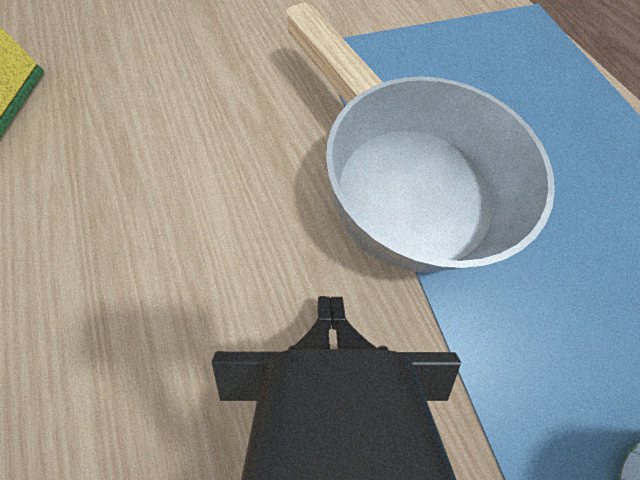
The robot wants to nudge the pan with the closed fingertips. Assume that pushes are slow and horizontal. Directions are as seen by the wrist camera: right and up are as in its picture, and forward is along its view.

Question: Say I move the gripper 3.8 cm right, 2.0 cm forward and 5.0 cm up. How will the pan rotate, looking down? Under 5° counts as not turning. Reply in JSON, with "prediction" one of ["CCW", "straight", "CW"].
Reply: {"prediction": "straight"}
